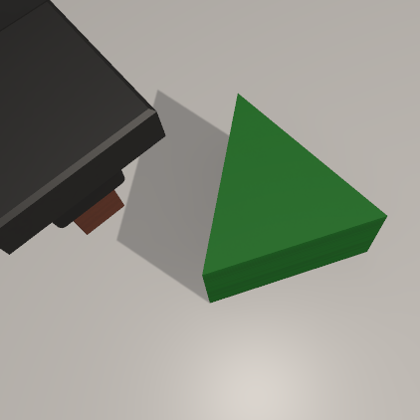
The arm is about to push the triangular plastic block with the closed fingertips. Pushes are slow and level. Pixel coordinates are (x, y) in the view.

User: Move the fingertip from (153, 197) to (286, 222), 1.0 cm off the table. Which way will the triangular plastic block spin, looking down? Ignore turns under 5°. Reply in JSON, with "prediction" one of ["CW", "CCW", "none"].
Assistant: {"prediction": "none"}
